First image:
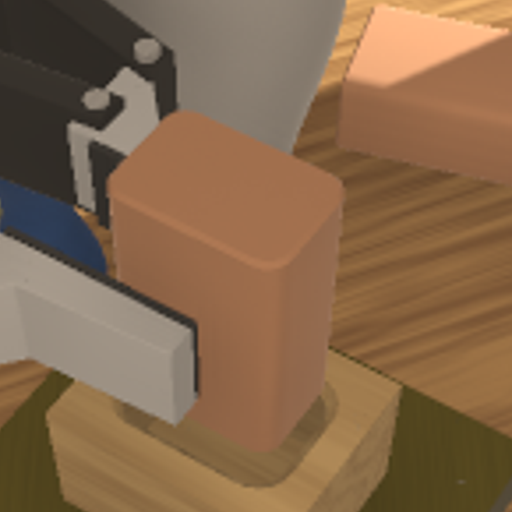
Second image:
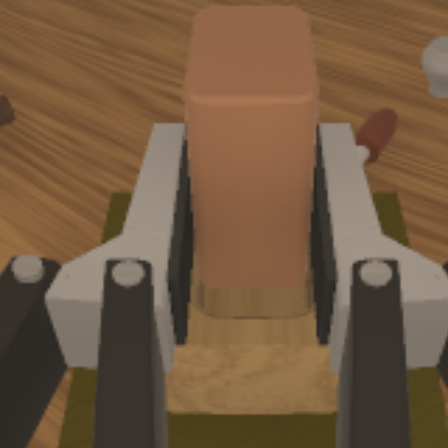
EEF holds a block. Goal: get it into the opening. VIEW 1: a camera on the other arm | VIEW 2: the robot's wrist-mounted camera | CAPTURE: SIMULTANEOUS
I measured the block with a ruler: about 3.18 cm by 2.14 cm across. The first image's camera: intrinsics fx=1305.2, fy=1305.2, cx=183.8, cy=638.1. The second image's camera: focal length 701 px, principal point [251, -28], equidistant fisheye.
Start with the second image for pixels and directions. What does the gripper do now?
It's lined up and straight, so slide it straight in.
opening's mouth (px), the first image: [223, 399]
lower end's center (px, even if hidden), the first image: [225, 380]
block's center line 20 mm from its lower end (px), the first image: [225, 304]
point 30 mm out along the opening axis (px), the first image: [222, 285]
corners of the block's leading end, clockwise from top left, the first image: [187, 309], [327, 380], [266, 457], [125, 381]
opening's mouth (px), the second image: [255, 248]
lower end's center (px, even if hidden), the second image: [252, 233]
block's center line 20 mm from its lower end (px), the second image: [251, 162]
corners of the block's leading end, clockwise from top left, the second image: [208, 185], [296, 185], [303, 287], [201, 288]
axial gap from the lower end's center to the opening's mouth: 4.7 mm
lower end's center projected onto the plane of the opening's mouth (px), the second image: [252, 248]
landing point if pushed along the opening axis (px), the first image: [225, 397]
